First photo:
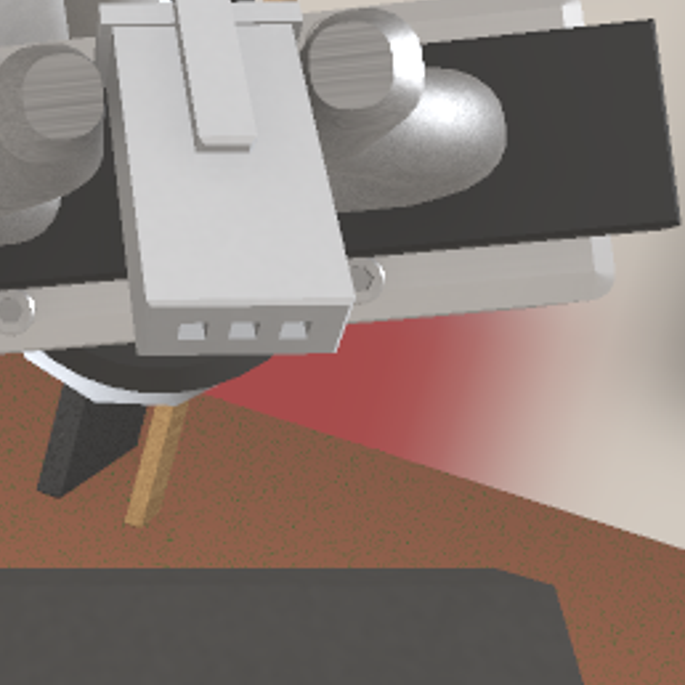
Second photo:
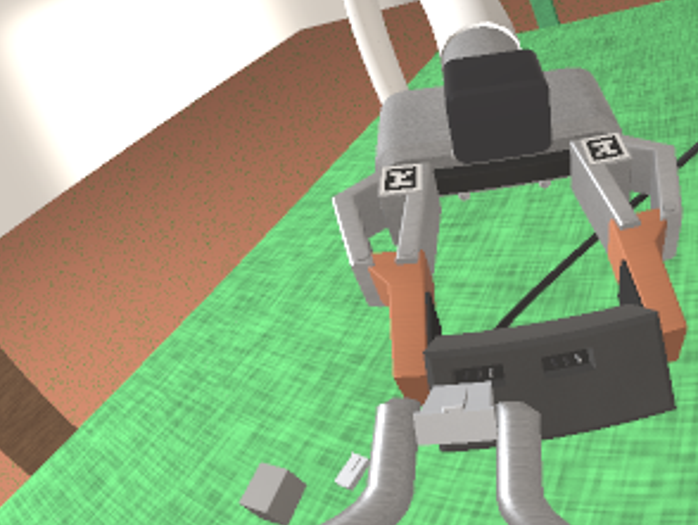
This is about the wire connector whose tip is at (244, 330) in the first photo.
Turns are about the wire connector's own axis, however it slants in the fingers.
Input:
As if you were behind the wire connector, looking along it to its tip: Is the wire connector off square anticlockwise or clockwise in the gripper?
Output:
Anticlockwise
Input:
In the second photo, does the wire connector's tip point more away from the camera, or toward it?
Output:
Away
